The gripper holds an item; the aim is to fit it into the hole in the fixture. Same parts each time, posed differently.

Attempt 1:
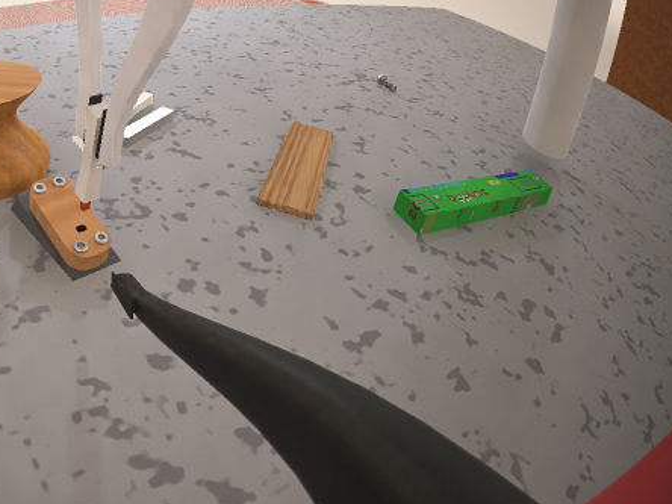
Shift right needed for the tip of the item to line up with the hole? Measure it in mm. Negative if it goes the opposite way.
0.0

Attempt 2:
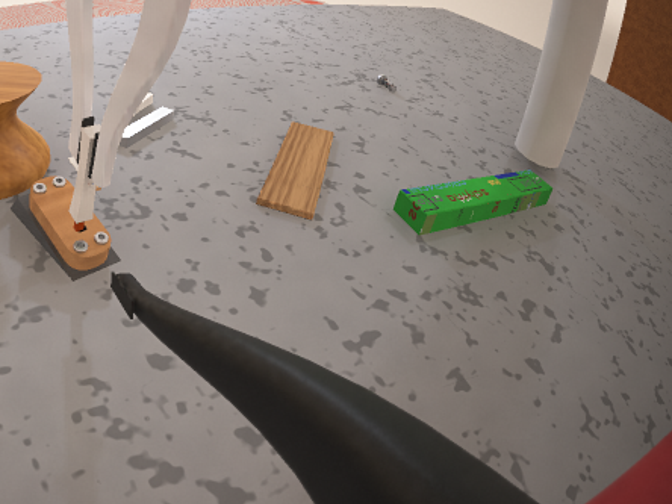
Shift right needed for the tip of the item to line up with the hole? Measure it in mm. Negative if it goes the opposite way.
1.1

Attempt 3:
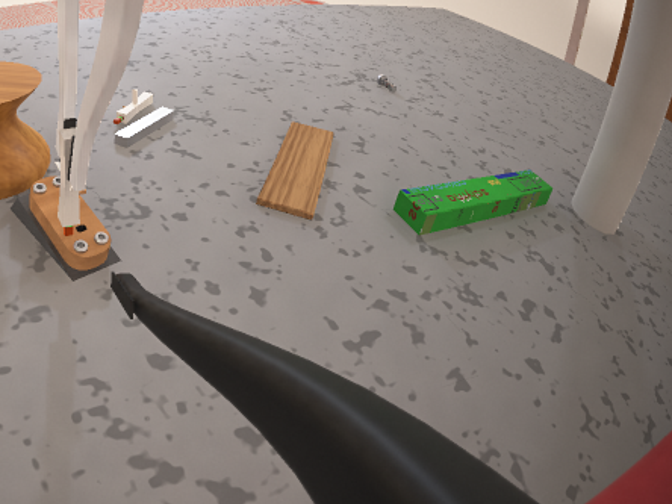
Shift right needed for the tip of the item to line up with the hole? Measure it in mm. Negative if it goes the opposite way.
4.7

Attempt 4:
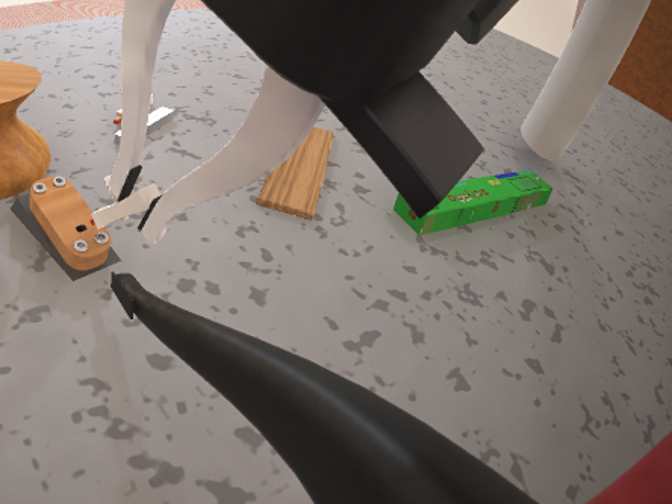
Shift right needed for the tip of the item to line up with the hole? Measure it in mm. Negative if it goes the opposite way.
-4.6

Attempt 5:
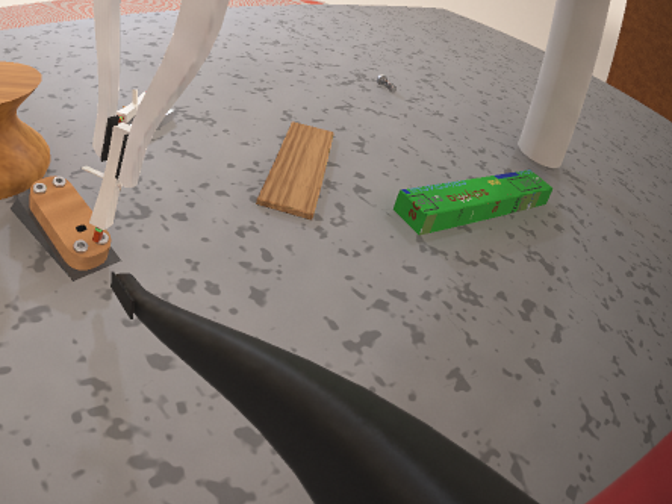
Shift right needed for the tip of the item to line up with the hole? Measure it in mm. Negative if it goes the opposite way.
-6.7

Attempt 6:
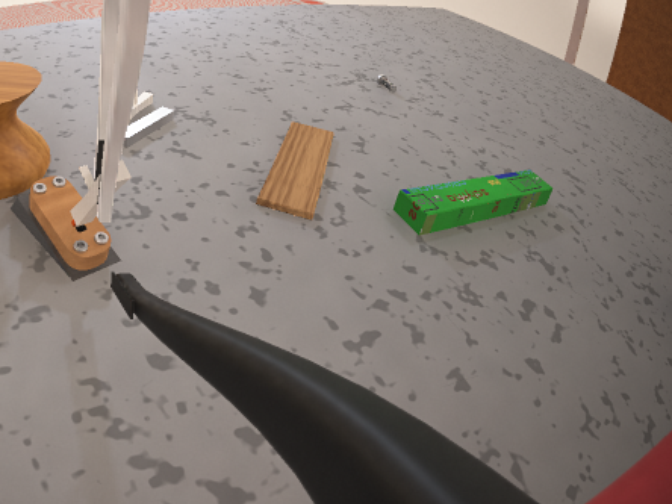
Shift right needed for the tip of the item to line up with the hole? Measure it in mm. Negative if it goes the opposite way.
2.5

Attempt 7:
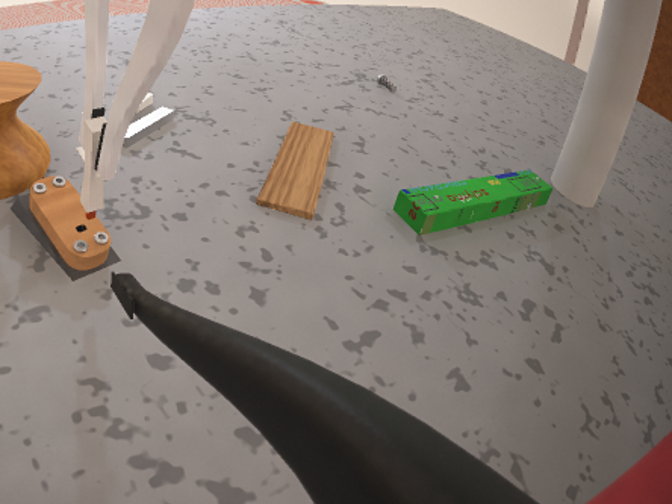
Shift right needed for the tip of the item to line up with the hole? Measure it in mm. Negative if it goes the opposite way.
-2.8

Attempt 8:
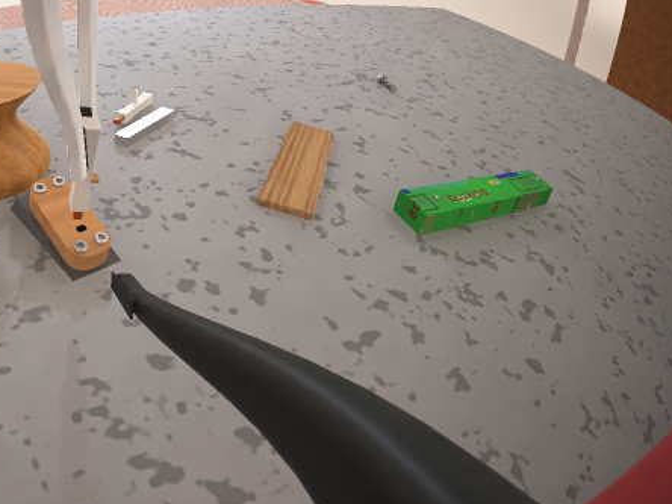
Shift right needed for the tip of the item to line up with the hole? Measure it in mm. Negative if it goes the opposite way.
2.2
